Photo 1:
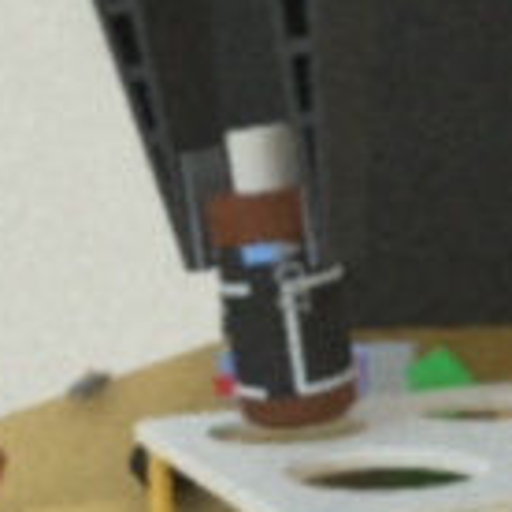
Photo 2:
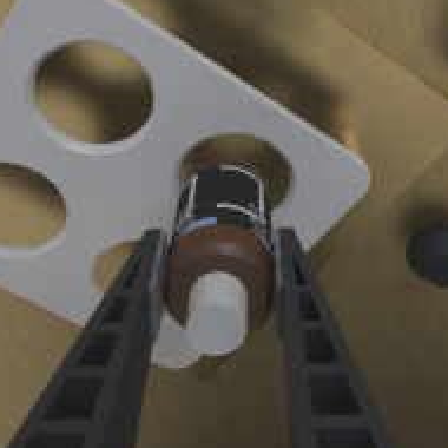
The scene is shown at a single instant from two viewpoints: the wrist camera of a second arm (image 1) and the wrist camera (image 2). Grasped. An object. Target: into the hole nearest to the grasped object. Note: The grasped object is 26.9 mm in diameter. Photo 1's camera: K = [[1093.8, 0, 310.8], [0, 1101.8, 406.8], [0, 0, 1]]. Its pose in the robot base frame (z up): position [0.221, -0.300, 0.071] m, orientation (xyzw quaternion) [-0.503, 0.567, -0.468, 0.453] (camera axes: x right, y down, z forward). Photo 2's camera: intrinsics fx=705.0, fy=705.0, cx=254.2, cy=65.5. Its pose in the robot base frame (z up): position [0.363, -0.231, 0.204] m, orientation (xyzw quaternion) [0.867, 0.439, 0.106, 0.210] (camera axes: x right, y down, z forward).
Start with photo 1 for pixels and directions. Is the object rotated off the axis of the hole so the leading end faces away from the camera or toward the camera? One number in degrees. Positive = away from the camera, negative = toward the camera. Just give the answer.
8
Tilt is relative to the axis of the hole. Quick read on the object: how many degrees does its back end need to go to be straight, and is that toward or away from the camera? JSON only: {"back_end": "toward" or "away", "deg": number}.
{"back_end": "away", "deg": 8}
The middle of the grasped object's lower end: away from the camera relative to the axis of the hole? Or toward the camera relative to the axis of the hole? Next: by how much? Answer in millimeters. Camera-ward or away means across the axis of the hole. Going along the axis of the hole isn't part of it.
0.6 mm toward
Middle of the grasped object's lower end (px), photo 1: [300, 412]
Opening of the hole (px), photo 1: [289, 428]
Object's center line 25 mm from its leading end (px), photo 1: [284, 304]
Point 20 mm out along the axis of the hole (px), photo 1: [285, 340]
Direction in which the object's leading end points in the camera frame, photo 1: [0.14, 0.95, 0.29]
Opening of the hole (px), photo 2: [234, 185]
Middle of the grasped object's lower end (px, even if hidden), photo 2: [225, 194]
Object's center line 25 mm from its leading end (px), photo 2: [222, 238]
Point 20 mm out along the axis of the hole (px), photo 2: [232, 228]
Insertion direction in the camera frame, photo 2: [0.00, -0.46, 0.89]
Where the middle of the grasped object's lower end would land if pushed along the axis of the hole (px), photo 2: [225, 187]
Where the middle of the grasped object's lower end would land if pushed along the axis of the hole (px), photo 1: [301, 428]
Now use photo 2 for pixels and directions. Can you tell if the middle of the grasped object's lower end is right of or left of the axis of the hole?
Left
